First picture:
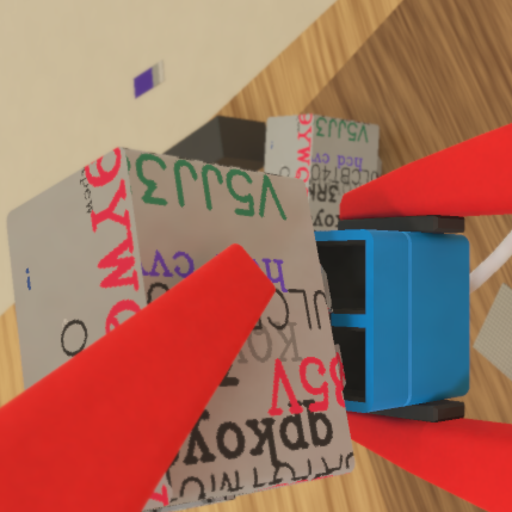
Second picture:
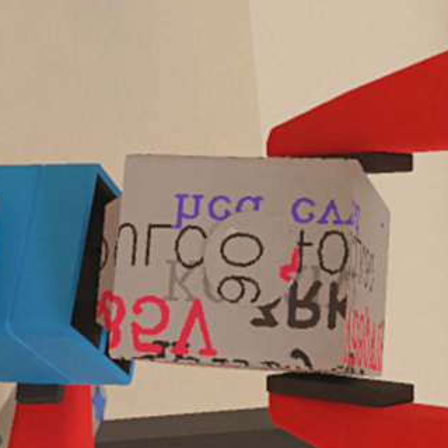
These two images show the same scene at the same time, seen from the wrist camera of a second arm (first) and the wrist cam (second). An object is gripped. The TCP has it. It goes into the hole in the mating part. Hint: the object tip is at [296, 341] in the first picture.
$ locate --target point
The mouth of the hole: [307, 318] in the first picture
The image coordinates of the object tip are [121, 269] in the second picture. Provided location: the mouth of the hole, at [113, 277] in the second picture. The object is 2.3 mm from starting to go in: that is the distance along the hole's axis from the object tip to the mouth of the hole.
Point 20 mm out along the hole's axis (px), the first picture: [200, 324]
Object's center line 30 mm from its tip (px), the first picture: [124, 343]
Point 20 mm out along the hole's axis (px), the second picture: [245, 278]
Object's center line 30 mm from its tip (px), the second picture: [326, 278]
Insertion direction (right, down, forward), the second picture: [-0.98, 0.00, 0.20]
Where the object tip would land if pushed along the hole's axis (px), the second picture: [105, 269]
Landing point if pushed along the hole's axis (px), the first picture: [307, 340]
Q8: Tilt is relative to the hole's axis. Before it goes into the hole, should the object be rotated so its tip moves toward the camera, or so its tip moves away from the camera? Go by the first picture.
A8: It should be rotated so its tip moves toward the camera.
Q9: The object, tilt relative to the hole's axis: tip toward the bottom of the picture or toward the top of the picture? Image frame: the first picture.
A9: Down
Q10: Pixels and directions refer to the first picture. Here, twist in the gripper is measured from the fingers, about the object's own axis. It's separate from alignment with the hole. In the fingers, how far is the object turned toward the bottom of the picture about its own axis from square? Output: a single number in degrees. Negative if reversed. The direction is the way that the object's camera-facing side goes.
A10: 9
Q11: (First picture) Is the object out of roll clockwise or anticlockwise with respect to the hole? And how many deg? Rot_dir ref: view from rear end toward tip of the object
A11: Anticlockwise, 16 deg
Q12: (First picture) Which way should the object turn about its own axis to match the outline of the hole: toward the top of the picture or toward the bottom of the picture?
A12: Down
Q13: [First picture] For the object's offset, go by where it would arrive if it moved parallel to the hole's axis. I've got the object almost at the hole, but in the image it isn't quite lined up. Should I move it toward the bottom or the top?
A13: top
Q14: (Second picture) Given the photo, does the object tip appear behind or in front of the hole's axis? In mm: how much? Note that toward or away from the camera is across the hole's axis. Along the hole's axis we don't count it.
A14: In front, 3.0 mm
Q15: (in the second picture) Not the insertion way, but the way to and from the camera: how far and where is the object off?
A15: 3.0 mm too close to the camera
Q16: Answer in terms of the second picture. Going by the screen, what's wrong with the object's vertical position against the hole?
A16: It's high
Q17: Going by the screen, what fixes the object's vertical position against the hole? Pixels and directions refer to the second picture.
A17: Bring it lower
